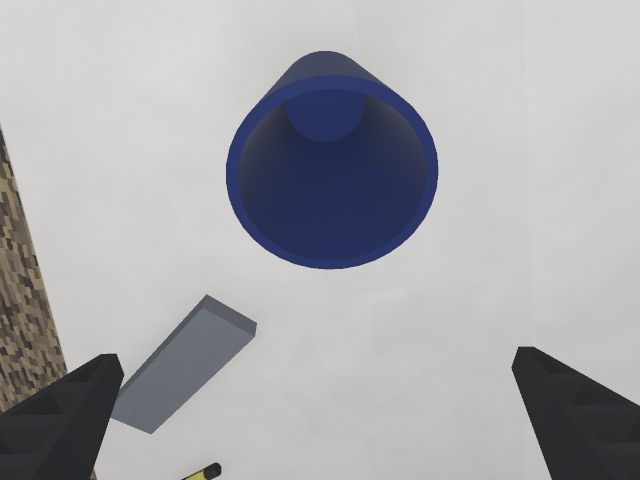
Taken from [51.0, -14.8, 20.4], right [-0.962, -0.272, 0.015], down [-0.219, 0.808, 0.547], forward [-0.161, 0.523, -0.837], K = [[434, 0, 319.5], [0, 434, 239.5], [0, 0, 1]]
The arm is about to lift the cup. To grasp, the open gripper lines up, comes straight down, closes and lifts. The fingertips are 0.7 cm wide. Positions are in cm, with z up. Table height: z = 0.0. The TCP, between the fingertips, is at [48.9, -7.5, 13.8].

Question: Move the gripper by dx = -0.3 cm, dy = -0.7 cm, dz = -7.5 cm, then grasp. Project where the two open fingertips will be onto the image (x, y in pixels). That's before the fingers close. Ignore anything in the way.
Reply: [207, 189] and [451, 185]

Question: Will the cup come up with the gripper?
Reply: Yes

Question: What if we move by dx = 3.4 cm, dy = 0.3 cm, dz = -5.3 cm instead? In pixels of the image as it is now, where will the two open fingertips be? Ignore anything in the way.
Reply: [69, 221] and [348, 217]

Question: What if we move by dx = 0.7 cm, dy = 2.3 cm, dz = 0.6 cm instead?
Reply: [77, 442] and [448, 435]

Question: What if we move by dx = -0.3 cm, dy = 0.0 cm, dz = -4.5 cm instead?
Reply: [184, 251] and [466, 246]

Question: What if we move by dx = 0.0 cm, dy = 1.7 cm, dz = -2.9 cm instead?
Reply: [155, 325] and [447, 320]

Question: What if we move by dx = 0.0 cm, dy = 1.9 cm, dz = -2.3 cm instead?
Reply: [147, 344] and [451, 339]

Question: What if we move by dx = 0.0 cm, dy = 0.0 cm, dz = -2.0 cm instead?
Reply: [148, 305] and [485, 299]

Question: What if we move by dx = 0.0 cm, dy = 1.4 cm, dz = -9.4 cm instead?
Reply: [202, 209] and [410, 206]
